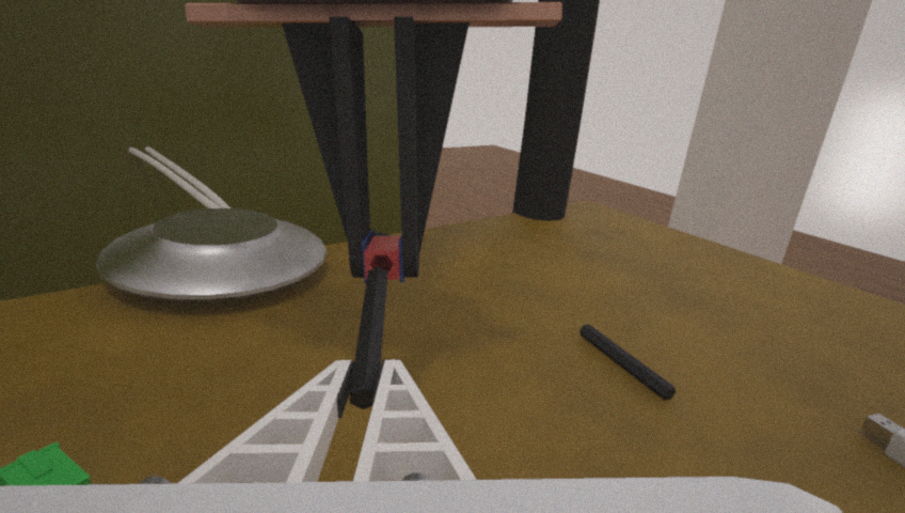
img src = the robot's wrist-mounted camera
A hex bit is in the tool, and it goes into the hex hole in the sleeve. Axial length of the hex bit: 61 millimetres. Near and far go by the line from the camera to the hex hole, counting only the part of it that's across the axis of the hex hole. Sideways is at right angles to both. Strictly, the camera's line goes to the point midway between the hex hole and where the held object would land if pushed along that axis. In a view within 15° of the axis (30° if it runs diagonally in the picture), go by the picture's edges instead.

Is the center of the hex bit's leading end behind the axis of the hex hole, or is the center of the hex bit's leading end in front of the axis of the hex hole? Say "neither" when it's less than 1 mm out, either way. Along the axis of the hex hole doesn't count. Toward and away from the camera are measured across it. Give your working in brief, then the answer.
Tip at (377, 275), hex hole at (381, 265)
Gap along the axis ≈ 6.5 mm
Pushed straight in, it lands at (380, 270)
Its miss has a component of 4.5 px away from the viewer
Scale that way ≈ 2.7 px/mm
Offset = 4.5 / 2.7 = 1.7 mm
Final answer: behind
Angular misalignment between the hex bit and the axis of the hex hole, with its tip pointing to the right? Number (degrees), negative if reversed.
-8
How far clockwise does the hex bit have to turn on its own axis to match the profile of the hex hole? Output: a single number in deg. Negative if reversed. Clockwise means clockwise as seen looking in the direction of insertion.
23
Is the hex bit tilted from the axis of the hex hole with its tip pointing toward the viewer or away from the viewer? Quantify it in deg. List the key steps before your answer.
Tip at (377, 275)
50 mm back along its center line: (367, 369)
If it were straight, that would be at (352, 335)
The difference has a component of 29.2 px away from the viewer
At about 3.56 px/mm, that's 29.2 / 3.56 = 8.2 mm
Its tail end leans asin(8.2 / 50) = 9° that way, so its tip points toward the viewer
Final answer: 9° toward
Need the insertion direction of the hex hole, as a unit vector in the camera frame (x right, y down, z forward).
[-0.01, -0.28, 0.96]
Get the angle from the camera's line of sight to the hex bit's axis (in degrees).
29
